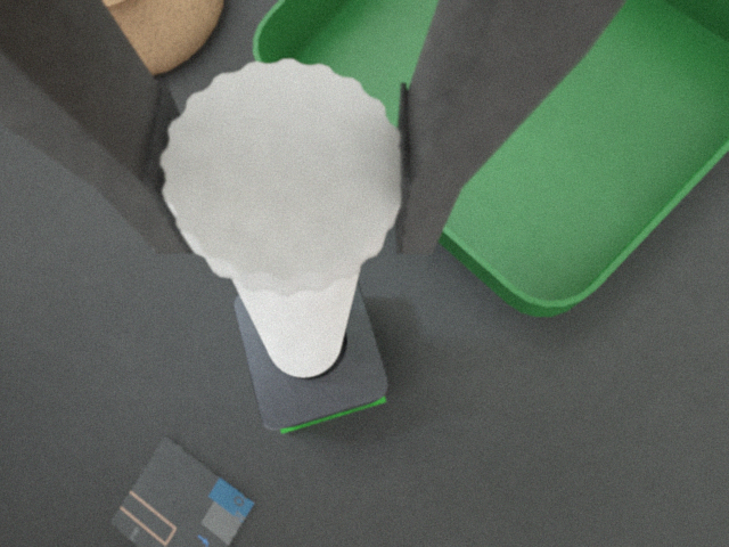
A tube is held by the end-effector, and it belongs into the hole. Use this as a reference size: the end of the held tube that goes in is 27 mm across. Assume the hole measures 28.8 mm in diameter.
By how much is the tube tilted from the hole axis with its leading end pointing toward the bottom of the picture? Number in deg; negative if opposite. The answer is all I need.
3

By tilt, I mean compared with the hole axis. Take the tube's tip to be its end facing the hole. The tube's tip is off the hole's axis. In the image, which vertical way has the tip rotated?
Down

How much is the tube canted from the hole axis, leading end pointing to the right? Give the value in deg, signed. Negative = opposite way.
-3

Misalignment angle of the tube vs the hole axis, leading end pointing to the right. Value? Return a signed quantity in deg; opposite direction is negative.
-3

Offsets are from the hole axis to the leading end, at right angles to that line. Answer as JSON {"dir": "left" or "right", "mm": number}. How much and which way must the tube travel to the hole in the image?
{"dir": "right", "mm": 1.3}

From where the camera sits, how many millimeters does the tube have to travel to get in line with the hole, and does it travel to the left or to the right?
1.3 mm, to the right

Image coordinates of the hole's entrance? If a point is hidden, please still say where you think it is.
[309, 341]

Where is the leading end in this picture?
[304, 340]

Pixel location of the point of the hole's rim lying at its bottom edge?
[308, 379]

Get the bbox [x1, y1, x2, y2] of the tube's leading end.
[271, 308, 337, 373]

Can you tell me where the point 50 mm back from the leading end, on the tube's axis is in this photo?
[301, 308]

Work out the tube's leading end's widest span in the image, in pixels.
67 px

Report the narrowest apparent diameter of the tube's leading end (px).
65 px

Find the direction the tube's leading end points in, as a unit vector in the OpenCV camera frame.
[-0.08, 0.29, 0.95]

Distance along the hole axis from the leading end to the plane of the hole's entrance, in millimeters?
Unclear from nearly end-on: probably 0 to 16 mm. A side view would settle it.

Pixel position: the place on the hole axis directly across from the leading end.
[308, 337]

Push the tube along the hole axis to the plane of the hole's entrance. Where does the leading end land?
[306, 343]
